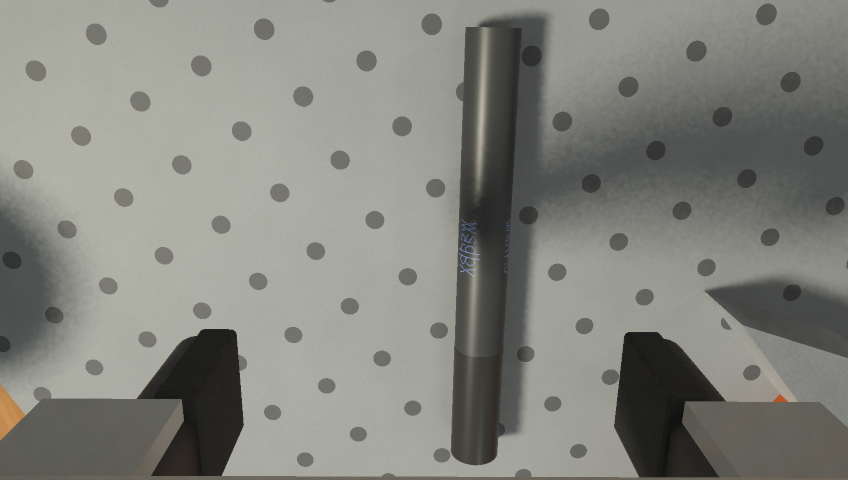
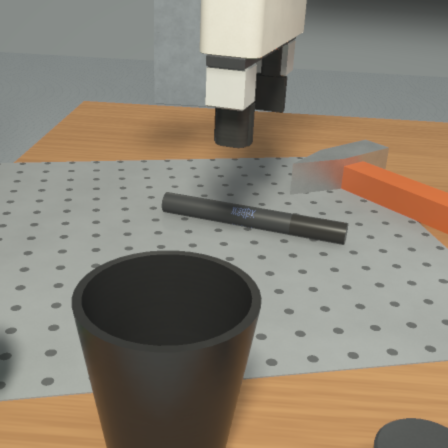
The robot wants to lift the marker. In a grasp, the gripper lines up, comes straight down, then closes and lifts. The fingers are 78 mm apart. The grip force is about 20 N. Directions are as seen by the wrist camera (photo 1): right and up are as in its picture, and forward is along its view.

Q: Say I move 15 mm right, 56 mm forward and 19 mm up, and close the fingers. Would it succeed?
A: No.

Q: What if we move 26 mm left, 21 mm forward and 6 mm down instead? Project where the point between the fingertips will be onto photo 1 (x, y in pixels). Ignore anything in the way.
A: (318, 388)

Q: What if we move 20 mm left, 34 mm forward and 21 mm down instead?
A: (353, 434)
